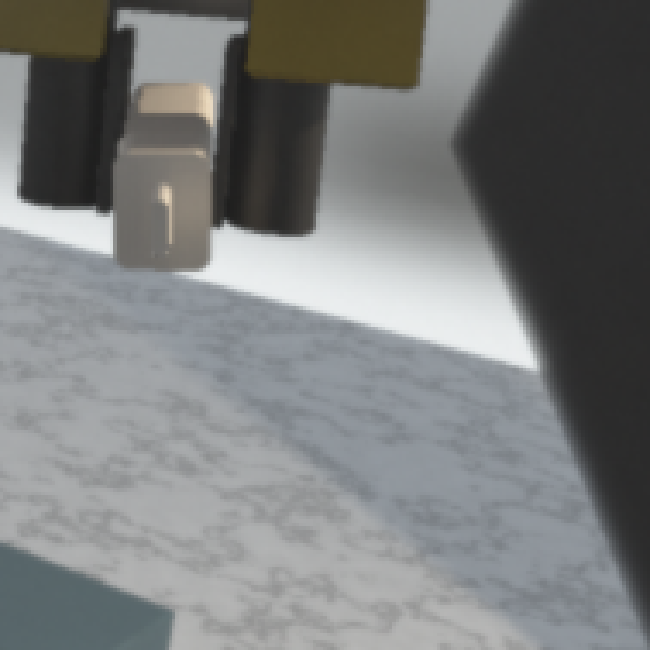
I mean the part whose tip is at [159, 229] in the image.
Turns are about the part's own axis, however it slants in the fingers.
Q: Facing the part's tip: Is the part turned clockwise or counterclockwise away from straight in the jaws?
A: Counterclockwise

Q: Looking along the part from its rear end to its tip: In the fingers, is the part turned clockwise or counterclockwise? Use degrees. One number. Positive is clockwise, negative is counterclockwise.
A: 5

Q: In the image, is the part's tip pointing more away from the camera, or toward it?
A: Toward
